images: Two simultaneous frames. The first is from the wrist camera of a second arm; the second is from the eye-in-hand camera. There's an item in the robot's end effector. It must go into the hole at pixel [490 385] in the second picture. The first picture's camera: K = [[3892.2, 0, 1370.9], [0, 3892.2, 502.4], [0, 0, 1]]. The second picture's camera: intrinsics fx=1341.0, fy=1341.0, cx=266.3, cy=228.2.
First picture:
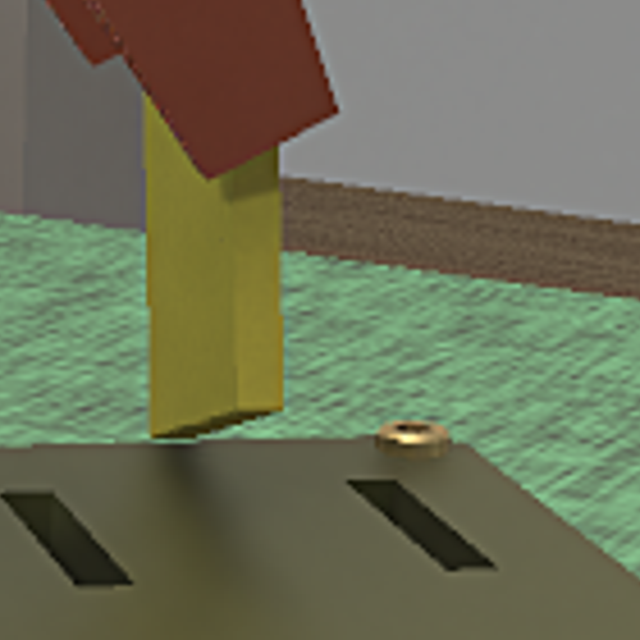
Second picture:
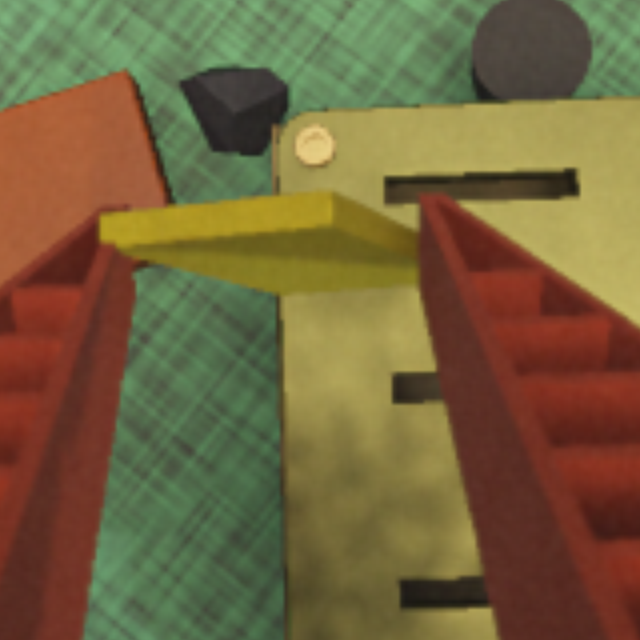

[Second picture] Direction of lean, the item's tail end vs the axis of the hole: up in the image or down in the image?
Up
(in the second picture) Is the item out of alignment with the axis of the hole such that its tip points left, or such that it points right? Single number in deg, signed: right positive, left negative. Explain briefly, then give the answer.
Tip at [371, 275]
30 mm back along its center line: [282, 244]
If it were straight, that would be at [368, 249]
The difference has a component of 87.2 px left
At about 8.98 px/mm, that's 87.2 / 8.98 = 9.7 mm
Its tail end leans asin(9.7 / 30) = 19° that way, so its tip points right
Answer: +19
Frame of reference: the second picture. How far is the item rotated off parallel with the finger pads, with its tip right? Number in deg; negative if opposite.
+23
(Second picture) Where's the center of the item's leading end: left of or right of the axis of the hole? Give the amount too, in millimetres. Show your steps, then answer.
Tip at [371, 275], hole at [490, 385]
Gap along the axis ≈ 4.3 mm
Pushed straight in, it lands at [371, 278]
Its miss has a component of 117.4 px left
Scale that way ≈ 7.49 px/mm
Offset = 117.4 / 7.49 = 15.7 mm
Answer: Left, 15.7 mm
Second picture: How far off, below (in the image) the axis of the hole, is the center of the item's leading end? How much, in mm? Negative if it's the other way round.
-14.5
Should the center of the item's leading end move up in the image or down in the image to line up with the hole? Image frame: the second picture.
Down
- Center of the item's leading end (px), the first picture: [214, 425]
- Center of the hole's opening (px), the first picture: [64, 537]
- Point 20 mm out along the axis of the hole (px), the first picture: [70, 273]
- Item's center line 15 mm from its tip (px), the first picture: [211, 237]
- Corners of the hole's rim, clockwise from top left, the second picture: [390, 373], [589, 367], [591, 398], [392, 403]
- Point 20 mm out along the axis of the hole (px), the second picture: [503, 383]
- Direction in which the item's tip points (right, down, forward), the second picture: [0.40, 0.15, 0.90]
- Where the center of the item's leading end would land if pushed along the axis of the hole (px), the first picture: [212, 478]
